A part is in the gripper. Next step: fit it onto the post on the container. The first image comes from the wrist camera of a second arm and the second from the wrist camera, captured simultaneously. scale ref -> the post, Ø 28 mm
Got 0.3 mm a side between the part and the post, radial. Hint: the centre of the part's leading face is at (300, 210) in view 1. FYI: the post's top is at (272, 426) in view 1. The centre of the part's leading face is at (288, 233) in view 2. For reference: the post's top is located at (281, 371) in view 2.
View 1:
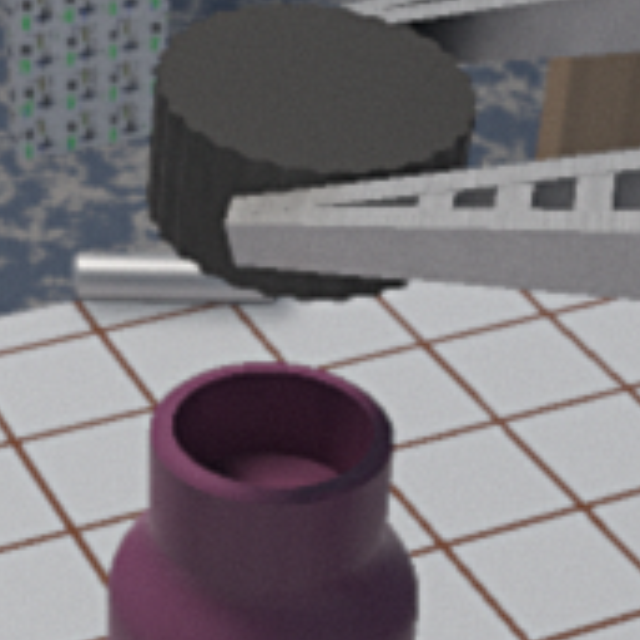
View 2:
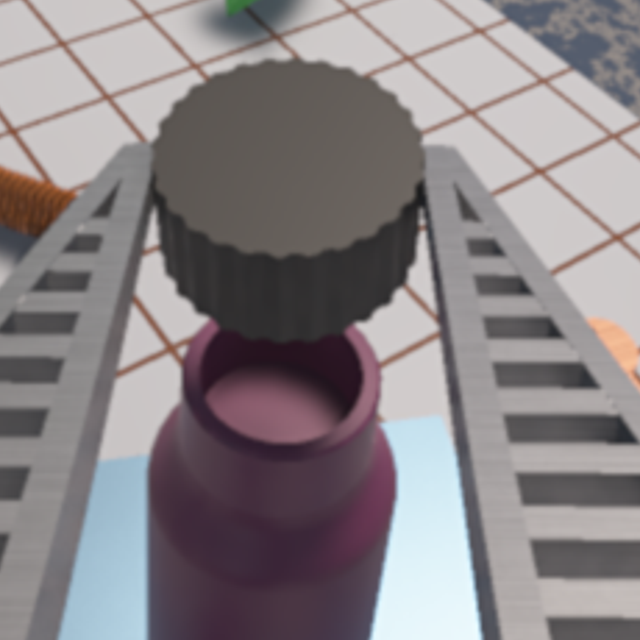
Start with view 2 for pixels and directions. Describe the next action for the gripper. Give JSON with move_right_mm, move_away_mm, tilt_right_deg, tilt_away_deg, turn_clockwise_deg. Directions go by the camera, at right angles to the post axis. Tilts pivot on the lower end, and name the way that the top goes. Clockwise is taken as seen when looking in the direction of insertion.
{"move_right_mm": 0.7, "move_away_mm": 1.8, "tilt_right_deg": 4, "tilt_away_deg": 4, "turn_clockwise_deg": 0}
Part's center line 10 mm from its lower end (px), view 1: (311, 127)
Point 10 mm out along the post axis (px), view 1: (276, 351)
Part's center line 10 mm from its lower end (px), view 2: (288, 178)
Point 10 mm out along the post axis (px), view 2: (286, 322)
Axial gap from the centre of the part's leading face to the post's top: 28.3 mm
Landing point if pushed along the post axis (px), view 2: (276, 381)
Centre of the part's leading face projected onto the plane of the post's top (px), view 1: (286, 432)
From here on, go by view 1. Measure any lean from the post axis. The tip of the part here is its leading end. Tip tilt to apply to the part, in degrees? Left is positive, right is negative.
-3°
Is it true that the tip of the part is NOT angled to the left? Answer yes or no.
no
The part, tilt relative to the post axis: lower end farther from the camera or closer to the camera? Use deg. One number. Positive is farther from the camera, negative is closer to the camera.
4
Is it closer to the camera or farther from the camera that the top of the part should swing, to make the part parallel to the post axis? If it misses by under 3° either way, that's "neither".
Farther
